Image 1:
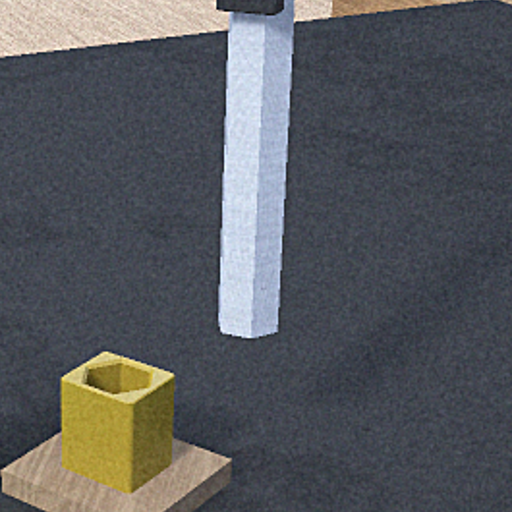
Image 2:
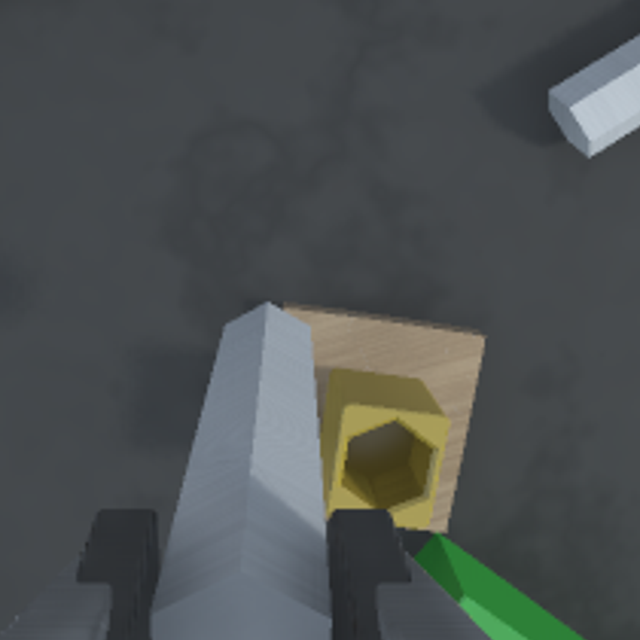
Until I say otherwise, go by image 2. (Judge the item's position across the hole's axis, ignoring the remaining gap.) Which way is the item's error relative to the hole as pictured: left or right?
Left
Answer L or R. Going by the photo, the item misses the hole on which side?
L
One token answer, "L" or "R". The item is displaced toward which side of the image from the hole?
L
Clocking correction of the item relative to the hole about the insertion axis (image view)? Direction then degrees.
CW 6.6 deg
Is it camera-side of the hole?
Yes.
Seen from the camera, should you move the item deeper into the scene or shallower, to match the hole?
Deeper
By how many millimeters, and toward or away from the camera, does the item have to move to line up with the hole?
35.2 mm away from the camera.
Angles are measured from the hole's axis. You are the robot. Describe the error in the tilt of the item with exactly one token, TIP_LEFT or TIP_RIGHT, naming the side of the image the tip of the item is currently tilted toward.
TIP_RIGHT
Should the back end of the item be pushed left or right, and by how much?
Right, 3.2°
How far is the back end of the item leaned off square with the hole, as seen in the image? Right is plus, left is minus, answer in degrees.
-3.2°
